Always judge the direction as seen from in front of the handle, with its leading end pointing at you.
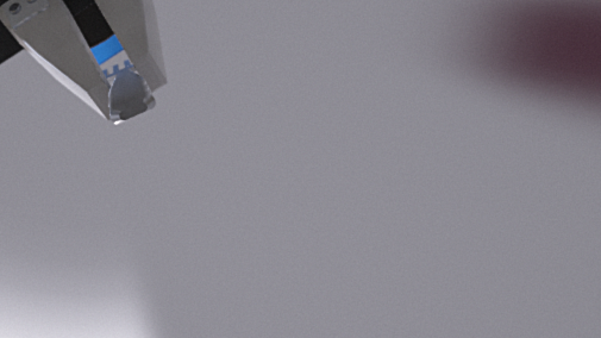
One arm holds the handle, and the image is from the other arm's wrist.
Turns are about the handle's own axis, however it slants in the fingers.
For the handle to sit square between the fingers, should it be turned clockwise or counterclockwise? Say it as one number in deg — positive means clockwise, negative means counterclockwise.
-9
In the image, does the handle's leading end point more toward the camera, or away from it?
Toward
